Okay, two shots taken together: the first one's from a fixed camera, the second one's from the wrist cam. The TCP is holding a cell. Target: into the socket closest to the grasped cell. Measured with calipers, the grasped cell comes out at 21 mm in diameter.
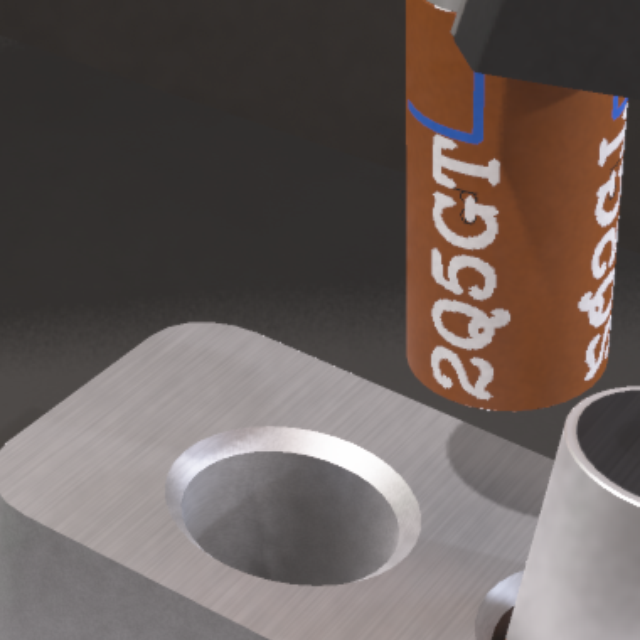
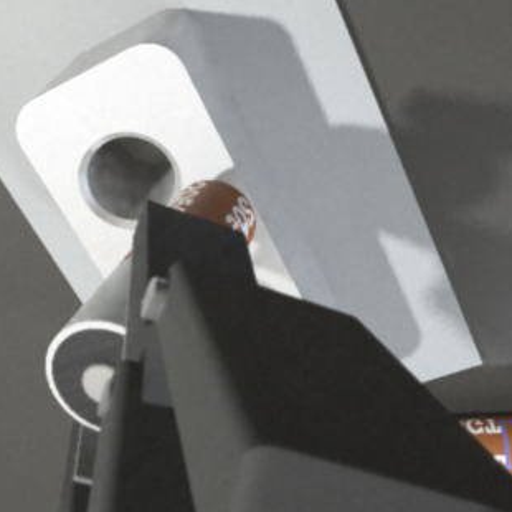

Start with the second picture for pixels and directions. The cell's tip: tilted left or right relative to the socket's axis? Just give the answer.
Right
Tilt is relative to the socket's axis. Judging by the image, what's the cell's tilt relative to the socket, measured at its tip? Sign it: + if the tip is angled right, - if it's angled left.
10°
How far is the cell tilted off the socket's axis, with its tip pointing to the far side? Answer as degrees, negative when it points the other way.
1
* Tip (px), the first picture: (506, 355)
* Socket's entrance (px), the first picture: (292, 501)
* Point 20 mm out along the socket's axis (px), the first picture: (321, 345)
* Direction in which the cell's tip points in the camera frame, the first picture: [0.10, 0.80, 0.59]
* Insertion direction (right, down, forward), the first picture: [-0.09, 0.82, 0.57]
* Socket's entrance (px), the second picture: (129, 182)
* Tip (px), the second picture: (212, 221)
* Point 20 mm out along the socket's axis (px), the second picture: (115, 214)
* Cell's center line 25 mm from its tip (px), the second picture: (184, 263)
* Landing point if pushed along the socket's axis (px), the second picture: (216, 195)
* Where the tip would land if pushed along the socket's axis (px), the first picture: (477, 469)
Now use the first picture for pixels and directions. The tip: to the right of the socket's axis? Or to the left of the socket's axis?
Right
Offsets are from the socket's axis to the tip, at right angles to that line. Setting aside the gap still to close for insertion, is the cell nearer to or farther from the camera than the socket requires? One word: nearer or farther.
farther
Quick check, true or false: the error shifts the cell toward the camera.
False
